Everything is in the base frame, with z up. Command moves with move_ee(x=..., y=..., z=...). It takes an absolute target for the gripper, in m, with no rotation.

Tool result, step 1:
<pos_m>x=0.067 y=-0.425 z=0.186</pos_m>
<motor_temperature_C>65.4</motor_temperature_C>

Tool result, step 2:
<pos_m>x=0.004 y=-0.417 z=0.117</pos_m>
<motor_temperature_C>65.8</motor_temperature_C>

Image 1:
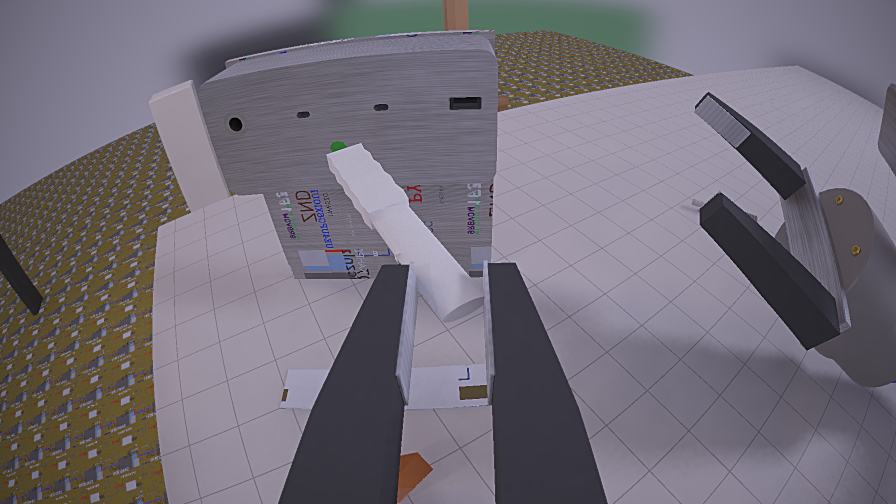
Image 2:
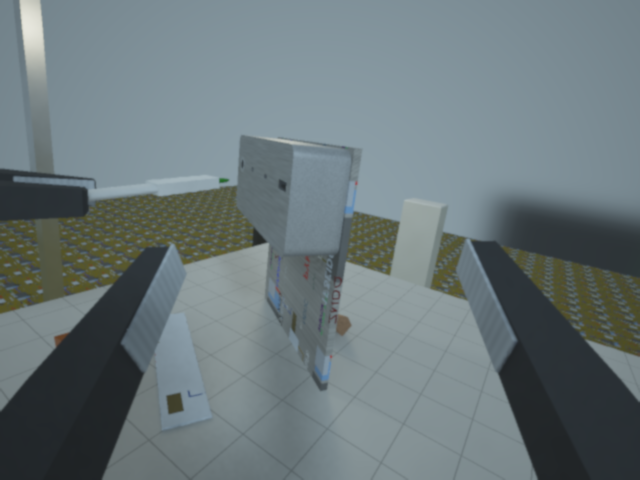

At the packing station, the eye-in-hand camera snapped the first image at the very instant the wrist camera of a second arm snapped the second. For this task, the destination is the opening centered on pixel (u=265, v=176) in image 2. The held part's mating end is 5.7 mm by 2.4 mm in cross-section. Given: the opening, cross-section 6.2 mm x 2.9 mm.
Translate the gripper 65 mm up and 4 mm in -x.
move_ee(x=0.000, y=-0.417, z=0.182)
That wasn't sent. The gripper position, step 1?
x=0.067 y=-0.425 z=0.186
